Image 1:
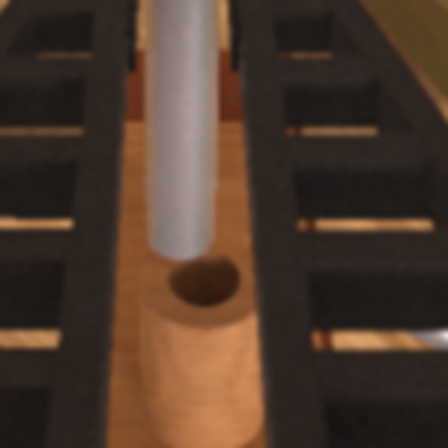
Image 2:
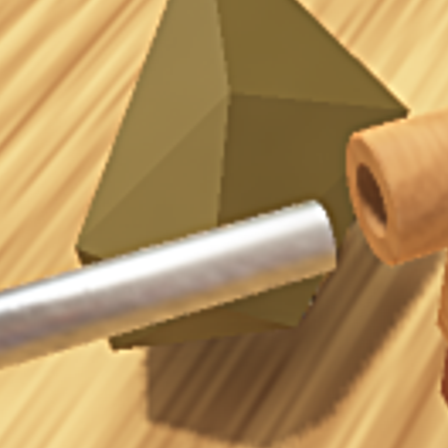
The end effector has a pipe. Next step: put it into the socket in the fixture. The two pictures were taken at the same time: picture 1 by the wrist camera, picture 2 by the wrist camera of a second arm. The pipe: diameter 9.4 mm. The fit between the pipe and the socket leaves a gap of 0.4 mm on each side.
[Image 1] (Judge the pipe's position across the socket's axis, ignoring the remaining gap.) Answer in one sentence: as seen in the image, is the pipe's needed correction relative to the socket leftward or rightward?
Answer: Its needed correction is rightward.
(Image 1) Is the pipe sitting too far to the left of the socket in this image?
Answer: Yes
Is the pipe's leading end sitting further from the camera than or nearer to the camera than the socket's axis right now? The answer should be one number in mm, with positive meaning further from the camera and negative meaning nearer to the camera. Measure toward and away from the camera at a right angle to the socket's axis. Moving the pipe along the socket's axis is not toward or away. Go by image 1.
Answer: -0.2
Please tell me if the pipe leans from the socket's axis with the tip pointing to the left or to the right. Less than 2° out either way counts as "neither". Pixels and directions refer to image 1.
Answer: neither
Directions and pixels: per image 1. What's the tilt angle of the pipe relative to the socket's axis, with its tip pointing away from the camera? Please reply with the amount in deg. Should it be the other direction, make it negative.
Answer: 1
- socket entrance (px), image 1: [204, 278]
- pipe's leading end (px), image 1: [180, 232]
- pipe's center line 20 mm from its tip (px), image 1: [181, 115]
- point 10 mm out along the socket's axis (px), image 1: [204, 222]
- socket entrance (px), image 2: [371, 200]
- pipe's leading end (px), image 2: [322, 235]
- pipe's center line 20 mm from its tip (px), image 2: [176, 278]
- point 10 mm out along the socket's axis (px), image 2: [301, 222]
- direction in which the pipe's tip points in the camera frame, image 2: [0.93, -0.30, 0.20]
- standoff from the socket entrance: 8.3 mm
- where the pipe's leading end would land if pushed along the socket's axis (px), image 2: [381, 217]
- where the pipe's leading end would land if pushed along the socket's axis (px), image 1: [180, 279]
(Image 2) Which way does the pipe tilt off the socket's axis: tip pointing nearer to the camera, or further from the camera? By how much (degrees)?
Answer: 0°
